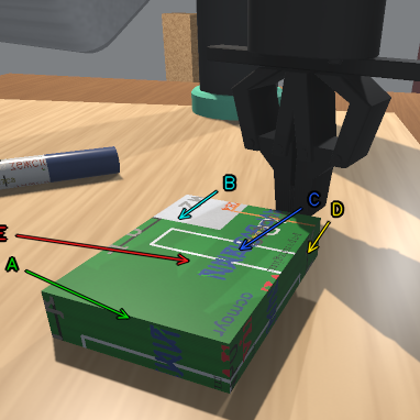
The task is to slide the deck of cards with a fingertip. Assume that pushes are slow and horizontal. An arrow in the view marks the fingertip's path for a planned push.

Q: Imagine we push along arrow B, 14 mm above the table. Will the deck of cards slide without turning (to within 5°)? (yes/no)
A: no
